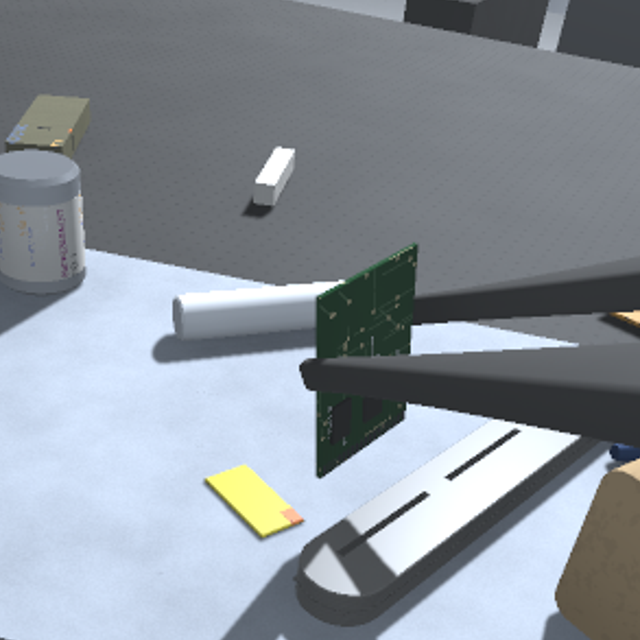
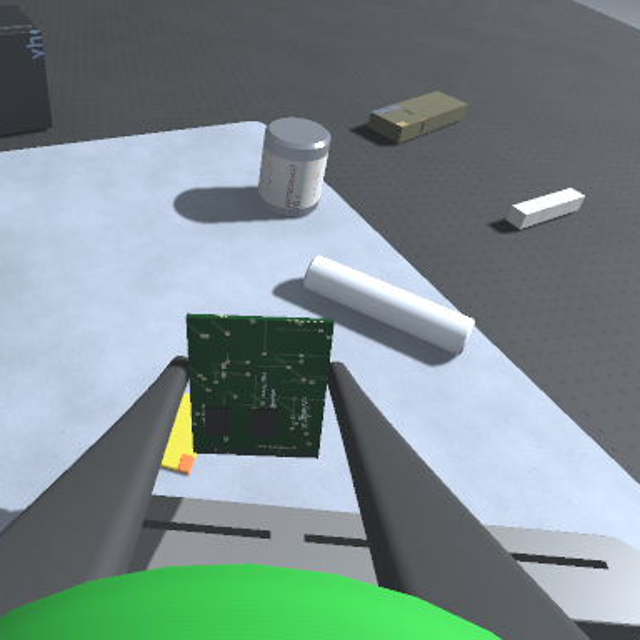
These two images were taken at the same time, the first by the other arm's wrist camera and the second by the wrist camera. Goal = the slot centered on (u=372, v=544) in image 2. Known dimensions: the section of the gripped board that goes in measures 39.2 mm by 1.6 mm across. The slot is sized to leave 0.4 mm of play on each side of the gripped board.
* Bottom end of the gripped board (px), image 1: x=362, y=447
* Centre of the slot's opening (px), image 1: x=484, y=453
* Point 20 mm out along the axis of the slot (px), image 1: x=500, y=398
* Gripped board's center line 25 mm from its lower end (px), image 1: x=365, y=373
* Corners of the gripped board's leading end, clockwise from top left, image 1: x=316, y=477, x=400, y=418, x=404, y=419, x=320, y=479
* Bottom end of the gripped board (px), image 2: x=255, y=454
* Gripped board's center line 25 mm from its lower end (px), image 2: x=257, y=397
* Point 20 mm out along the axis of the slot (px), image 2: x=387, y=508
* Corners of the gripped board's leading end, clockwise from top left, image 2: x=194, y=449, x=317, y=454, x=318, y=458, x=193, y=453
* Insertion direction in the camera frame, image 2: [-0.09, 0.80, 0.60]
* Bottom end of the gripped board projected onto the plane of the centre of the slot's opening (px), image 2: x=253, y=467
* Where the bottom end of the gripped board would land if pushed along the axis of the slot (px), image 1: x=358, y=467
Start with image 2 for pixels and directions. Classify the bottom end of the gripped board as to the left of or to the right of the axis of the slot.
Left
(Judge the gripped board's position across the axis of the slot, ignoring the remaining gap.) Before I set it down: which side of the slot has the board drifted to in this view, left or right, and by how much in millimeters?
Left, 40.5 millimeters
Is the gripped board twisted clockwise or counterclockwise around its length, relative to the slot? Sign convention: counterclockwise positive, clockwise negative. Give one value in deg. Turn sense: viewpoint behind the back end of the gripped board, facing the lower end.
0
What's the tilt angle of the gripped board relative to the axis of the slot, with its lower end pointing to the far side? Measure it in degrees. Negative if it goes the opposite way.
-3
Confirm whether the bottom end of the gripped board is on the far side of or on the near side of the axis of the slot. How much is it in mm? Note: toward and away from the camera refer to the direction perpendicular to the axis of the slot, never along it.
9.8 mm to the far side
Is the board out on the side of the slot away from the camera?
Yes
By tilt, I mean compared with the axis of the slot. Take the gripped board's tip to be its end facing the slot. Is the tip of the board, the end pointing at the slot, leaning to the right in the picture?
Yes
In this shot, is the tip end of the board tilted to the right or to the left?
It's tilted to the right.
